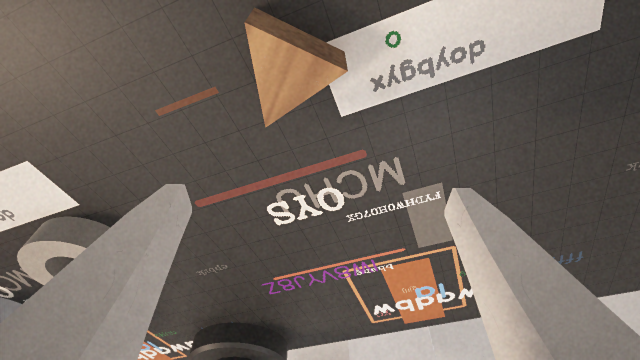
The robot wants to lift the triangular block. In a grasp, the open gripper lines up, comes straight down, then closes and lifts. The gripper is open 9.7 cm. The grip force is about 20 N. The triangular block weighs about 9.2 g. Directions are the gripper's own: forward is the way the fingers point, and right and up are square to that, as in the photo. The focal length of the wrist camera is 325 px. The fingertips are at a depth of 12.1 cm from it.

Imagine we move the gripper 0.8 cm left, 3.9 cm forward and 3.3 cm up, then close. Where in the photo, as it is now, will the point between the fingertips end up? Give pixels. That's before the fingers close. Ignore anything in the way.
(299, 70)

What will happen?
It's held firmly, and lifts cleanly.
